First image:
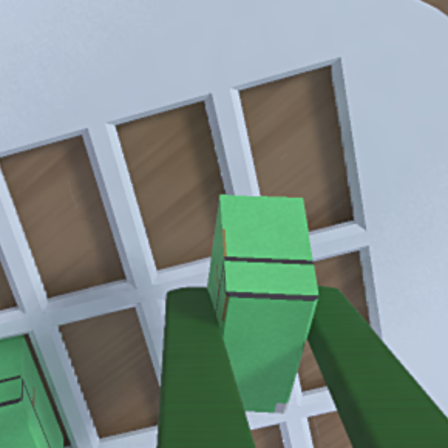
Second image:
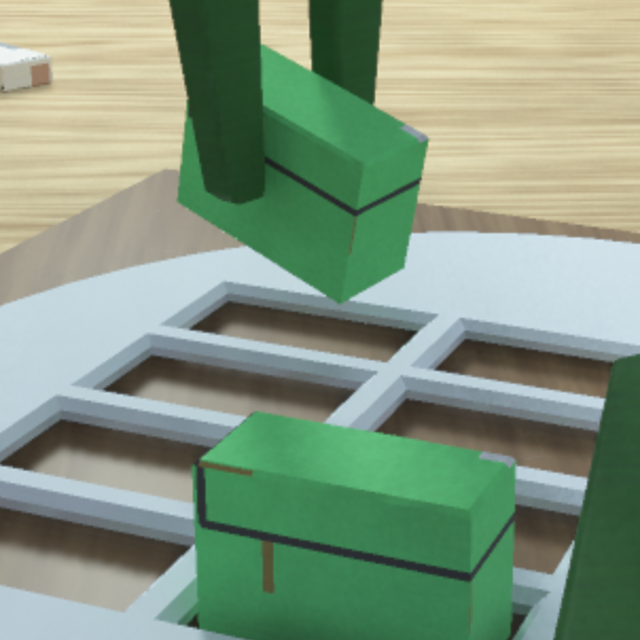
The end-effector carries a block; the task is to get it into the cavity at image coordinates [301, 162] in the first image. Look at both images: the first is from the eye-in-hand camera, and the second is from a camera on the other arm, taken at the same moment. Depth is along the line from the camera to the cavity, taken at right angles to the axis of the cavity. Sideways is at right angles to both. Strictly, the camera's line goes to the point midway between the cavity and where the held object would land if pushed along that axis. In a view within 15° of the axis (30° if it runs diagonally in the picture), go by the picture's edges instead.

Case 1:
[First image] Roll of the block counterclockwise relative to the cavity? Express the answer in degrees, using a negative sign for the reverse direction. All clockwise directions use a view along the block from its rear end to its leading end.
-16
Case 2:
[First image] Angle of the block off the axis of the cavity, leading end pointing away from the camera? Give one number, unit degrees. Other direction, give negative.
-11
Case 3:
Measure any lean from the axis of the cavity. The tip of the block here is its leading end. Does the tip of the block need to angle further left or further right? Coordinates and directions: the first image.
Further left
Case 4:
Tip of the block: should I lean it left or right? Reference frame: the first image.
Left.
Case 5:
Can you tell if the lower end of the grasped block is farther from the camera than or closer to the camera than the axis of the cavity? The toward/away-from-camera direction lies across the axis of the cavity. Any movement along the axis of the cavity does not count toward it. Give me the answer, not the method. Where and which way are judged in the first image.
farther
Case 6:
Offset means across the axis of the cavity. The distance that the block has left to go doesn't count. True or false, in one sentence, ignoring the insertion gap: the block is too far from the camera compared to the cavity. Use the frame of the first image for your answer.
True, it is too far from the camera.
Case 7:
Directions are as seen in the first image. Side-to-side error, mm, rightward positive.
-15.6 mm
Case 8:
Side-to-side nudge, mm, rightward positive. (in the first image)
15.6 mm
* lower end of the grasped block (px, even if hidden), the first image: (249, 257)
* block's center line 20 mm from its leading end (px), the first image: (257, 348)
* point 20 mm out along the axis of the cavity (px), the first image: (330, 212)
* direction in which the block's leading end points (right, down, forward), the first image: [0.09, -0.71, 0.70]
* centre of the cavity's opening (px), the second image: (301, 319)
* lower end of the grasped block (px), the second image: (289, 238)
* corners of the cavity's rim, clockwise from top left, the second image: (172, 322), (227, 285), (426, 316), (382, 357)
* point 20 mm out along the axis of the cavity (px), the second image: (299, 193)
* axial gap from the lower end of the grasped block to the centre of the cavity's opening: 18.6 mm
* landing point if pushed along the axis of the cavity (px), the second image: (292, 361)
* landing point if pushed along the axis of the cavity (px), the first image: (230, 208)
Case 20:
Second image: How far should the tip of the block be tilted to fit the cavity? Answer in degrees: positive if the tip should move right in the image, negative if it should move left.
+8°
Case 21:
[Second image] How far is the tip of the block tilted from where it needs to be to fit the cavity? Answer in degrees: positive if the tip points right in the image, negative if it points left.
-8°
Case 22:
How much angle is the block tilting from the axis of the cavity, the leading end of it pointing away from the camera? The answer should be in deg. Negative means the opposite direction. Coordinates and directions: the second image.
15
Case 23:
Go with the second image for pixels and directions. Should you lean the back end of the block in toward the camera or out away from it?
away
